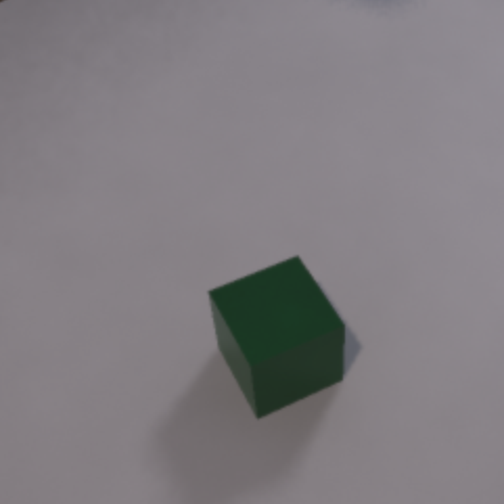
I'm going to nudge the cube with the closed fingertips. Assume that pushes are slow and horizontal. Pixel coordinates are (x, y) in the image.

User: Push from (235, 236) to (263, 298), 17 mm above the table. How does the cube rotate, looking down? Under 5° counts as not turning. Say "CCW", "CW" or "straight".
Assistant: straight
